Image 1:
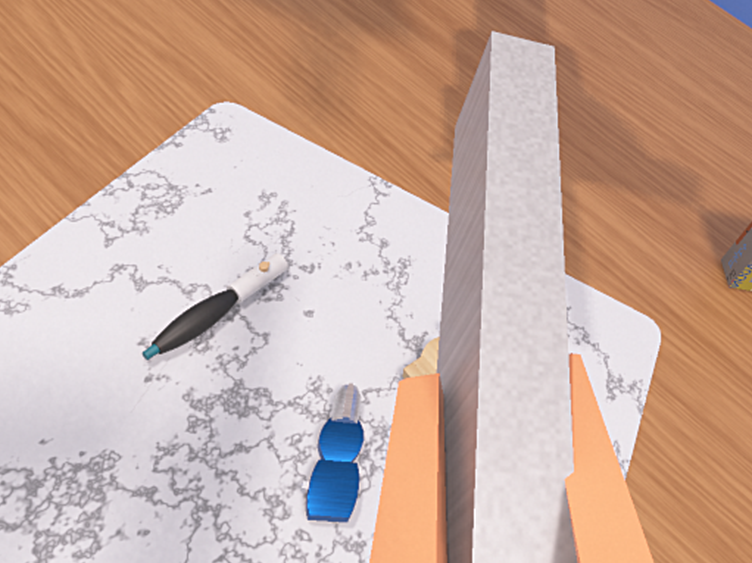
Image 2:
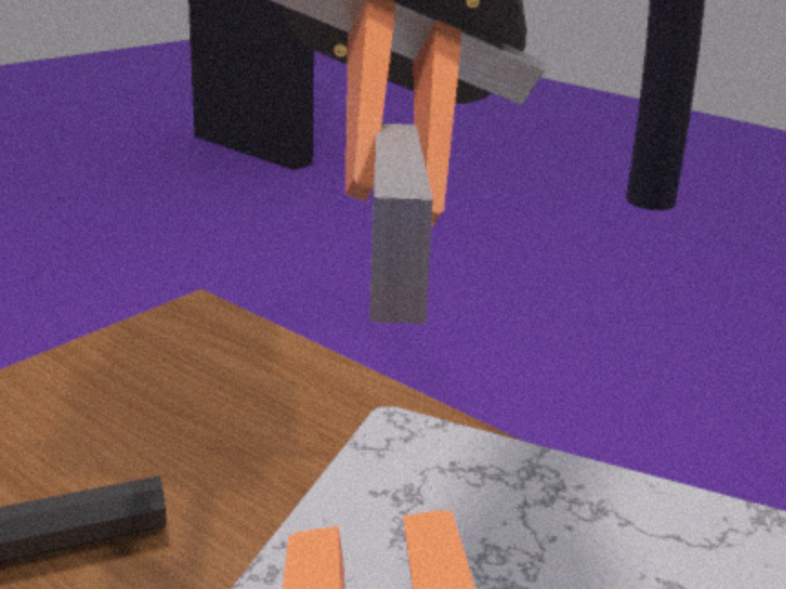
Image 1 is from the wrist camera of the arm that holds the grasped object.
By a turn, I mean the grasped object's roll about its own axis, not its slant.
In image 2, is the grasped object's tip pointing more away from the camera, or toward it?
Toward
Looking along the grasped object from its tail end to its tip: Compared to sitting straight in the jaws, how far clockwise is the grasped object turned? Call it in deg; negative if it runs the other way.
19.9
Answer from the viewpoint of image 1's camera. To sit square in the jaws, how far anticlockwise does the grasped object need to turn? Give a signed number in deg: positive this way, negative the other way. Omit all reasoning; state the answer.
19.9
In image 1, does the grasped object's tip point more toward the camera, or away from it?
Away
